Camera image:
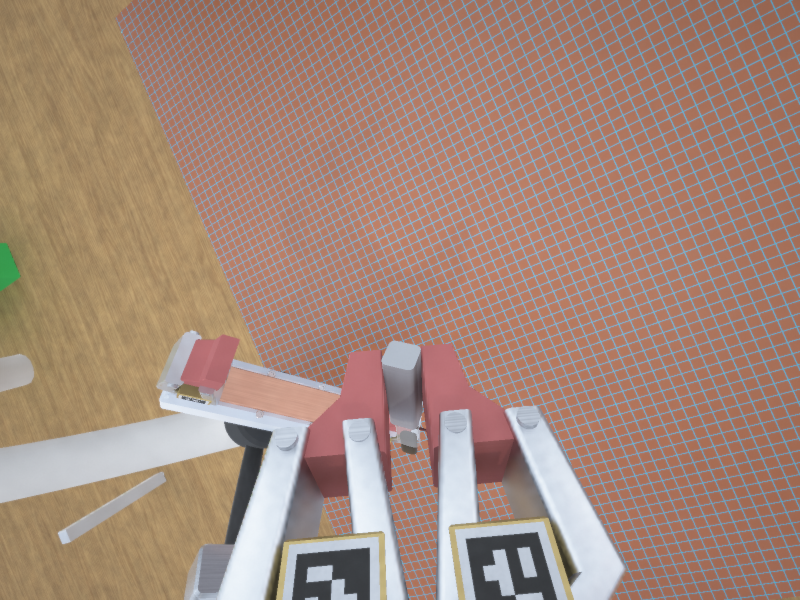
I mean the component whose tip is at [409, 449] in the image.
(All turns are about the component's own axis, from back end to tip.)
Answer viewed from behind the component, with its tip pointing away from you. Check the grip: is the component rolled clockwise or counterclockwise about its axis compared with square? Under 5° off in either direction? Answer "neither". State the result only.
clockwise

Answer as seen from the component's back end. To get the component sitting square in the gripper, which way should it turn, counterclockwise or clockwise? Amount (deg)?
23° counterclockwise

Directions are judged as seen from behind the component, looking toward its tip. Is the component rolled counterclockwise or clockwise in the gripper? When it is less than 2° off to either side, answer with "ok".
clockwise
